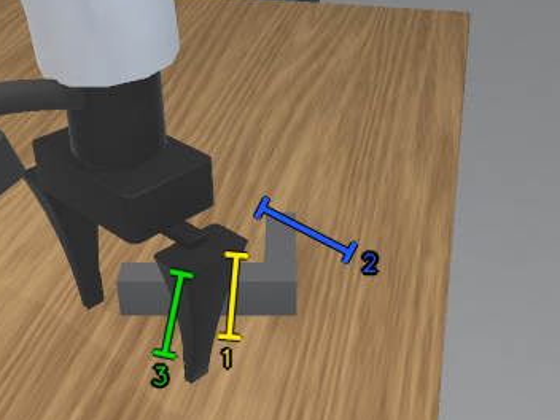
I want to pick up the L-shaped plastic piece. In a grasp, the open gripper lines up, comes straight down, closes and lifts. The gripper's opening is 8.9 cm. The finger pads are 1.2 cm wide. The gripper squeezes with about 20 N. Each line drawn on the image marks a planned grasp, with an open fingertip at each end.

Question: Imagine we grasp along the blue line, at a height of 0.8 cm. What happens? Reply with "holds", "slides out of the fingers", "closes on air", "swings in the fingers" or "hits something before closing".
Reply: closes on air
